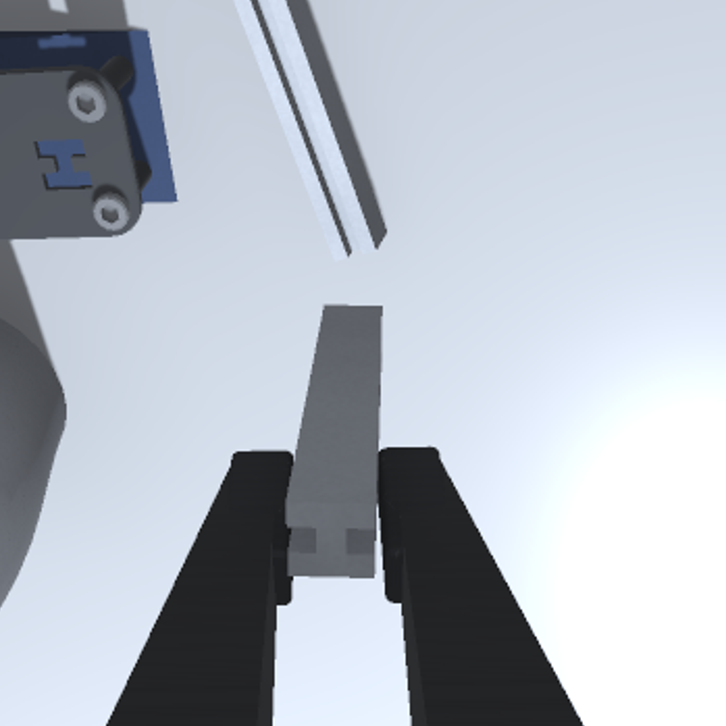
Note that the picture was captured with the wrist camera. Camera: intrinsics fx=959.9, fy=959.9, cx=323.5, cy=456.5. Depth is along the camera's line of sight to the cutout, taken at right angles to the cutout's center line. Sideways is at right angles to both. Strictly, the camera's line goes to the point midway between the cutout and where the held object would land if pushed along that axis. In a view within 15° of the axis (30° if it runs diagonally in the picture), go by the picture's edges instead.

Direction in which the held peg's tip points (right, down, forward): [0.06, -0.47, 0.88]
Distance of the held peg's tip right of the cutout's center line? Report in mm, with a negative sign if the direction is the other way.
55
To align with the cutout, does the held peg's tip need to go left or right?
Left
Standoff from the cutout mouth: 38 mm
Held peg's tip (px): [353, 332]
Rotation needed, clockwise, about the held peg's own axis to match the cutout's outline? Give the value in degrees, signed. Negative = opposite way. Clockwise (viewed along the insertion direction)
-2.9
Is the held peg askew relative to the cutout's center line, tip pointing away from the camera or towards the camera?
Away
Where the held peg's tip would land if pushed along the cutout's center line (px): [368, 234]
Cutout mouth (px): [63, 165]
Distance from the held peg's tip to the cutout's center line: 58 mm
